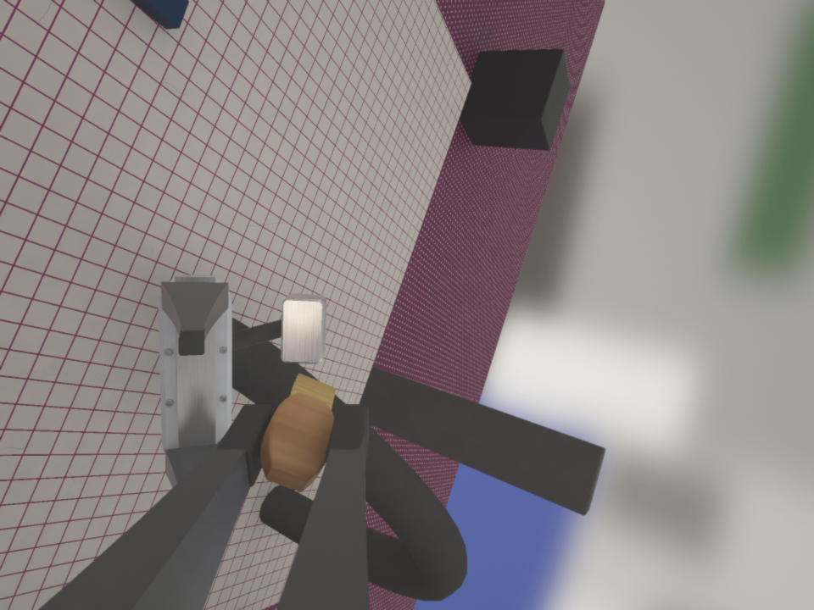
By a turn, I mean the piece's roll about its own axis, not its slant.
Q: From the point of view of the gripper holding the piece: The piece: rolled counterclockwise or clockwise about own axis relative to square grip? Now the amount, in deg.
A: Clockwise, 27.2°
